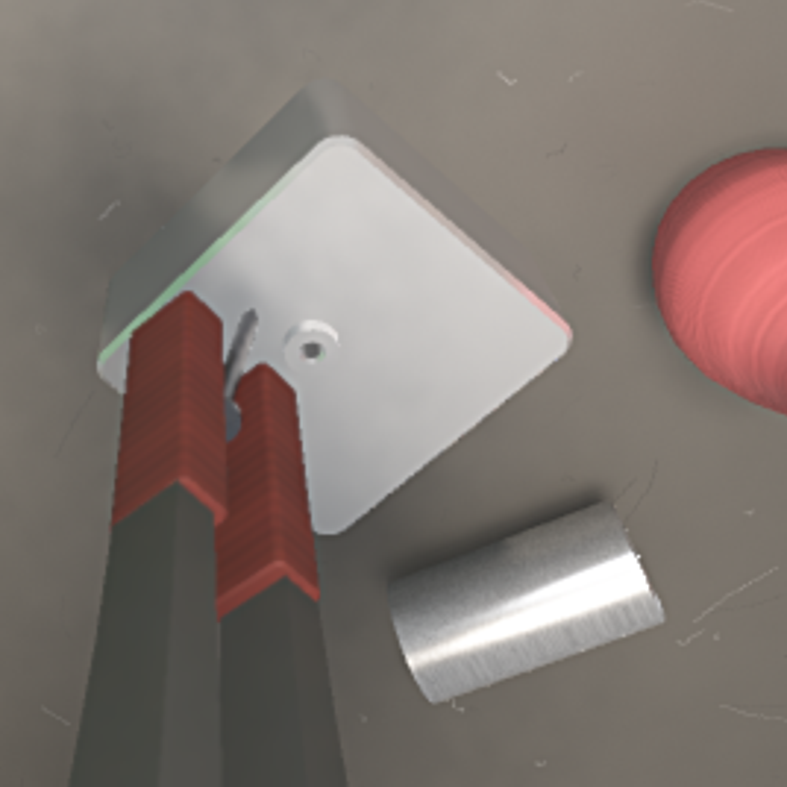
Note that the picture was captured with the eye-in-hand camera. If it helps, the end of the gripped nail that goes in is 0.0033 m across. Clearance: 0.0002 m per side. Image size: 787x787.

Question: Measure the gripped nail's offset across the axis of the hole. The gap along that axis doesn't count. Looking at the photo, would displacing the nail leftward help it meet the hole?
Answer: No

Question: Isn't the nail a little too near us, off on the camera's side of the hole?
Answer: Yes

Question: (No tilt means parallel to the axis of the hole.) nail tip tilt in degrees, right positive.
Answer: 8

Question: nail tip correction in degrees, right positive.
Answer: -8

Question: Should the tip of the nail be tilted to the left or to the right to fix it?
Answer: The tip should be tilted to the left.

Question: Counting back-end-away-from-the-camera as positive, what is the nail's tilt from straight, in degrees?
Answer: -12 degrees

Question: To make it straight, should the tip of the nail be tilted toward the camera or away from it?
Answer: The tip should be tilted 12° toward the camera.

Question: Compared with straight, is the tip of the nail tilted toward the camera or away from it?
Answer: The tip is tilted 12° away from the camera.
